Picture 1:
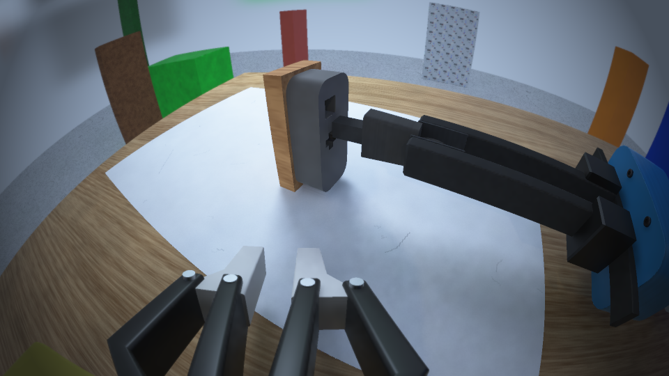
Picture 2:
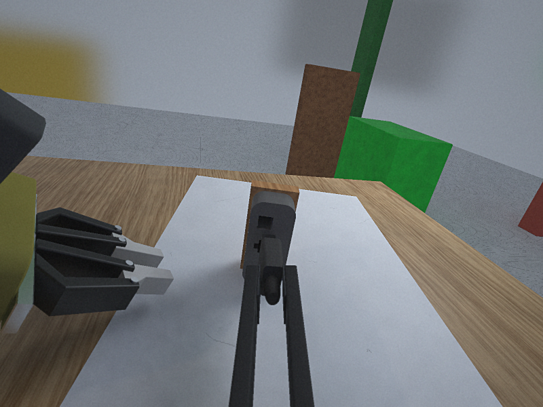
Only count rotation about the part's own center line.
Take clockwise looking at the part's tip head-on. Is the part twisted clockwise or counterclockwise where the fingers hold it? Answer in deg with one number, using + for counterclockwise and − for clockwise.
8
